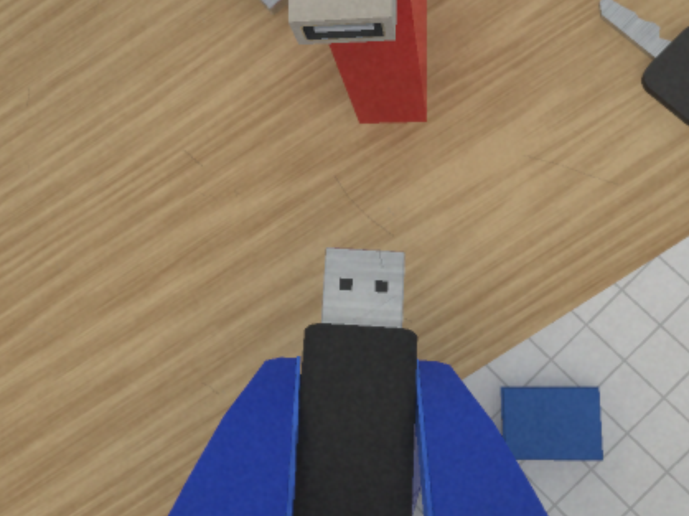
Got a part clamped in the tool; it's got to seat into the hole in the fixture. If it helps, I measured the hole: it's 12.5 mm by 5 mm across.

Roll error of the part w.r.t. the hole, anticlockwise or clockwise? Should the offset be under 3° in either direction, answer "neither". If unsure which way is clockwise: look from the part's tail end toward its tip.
clockwise

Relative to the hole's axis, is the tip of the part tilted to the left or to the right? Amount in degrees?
right, 2°

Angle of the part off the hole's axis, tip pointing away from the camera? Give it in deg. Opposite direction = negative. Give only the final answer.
7

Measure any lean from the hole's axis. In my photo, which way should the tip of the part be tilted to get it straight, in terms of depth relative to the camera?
Toward the camera

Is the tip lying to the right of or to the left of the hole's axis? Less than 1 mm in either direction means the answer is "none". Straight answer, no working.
right

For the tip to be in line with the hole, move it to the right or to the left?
left

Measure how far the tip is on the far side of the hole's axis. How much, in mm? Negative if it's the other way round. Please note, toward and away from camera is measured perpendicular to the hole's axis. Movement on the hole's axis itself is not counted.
1.9

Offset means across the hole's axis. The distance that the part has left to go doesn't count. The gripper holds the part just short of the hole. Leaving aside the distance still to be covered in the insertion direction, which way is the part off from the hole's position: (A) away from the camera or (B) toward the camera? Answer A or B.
A
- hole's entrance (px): (343, 31)
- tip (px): (364, 253)
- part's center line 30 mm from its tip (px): (354, 454)
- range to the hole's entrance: 13.3 cm
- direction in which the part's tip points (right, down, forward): [0.06, -0.96, 0.28]
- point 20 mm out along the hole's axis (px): (340, 153)
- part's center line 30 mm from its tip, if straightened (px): (361, 454)
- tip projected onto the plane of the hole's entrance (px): (368, 36)
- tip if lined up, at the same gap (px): (338, 250)
